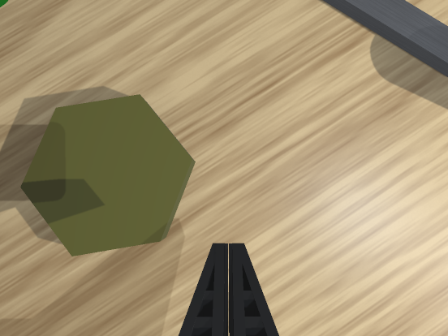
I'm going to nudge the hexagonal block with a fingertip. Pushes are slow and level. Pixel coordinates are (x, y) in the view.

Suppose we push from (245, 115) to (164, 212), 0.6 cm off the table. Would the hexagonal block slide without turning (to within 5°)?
No
